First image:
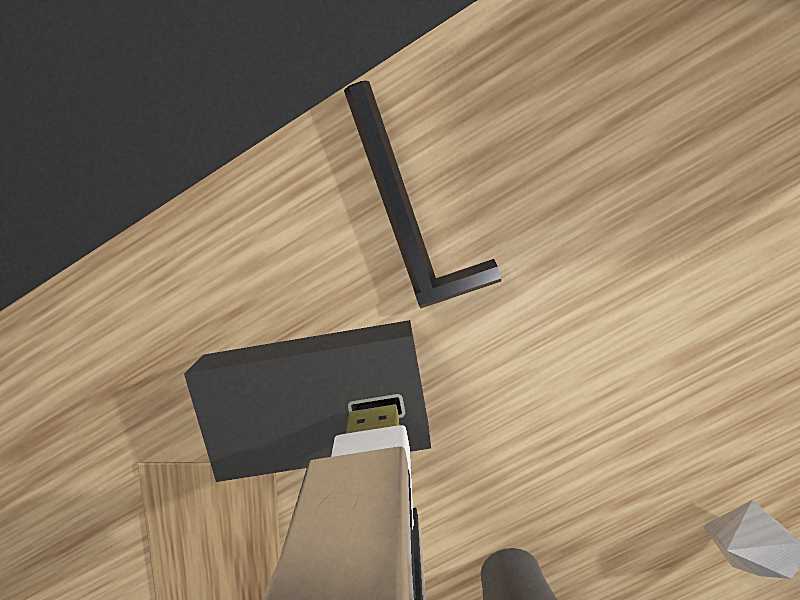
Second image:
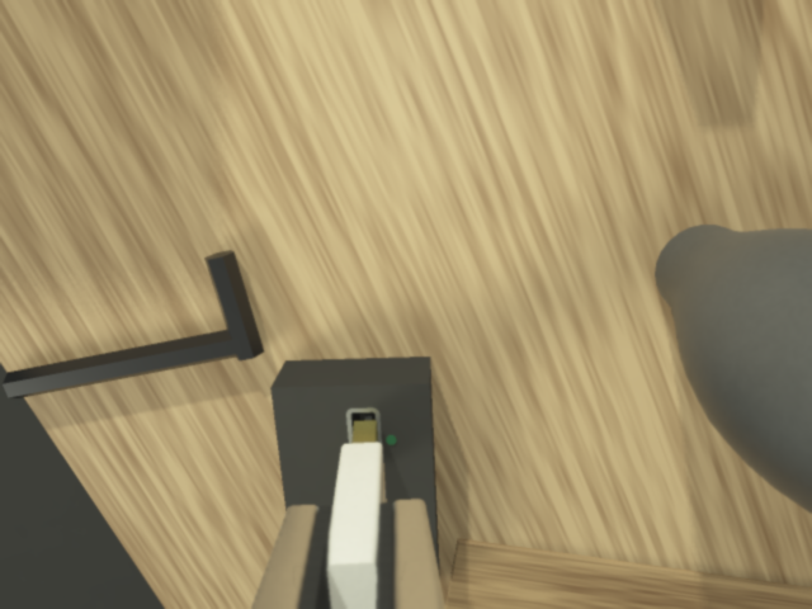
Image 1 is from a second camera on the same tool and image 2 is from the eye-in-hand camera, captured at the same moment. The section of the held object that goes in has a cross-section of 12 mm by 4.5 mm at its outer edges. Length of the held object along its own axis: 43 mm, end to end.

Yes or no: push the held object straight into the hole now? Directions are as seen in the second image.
No. Tilt the held object's rear end 4° left, pivoting on its tip. Move the held object 0.1 cm left. Then push it straight in.
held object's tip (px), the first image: (374, 415)
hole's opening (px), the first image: (376, 409)
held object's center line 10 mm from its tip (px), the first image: (372, 437)
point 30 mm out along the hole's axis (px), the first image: (370, 477)
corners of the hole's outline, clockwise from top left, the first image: (350, 404), (399, 396), (402, 414), (354, 421)
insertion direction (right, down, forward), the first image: [0.00, -0.25, 0.97]
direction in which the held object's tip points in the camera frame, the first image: [-0.01, -0.31, 0.95]
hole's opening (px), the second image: (365, 440)
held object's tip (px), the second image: (367, 447)
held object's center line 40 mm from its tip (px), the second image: (356, 593)
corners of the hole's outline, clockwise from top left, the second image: (350, 412), (375, 411), (379, 466), (355, 467)
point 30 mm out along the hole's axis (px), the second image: (345, 536)
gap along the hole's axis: 0.2 cm
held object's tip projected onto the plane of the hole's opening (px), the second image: (368, 442)
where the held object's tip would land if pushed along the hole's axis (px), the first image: (374, 412)
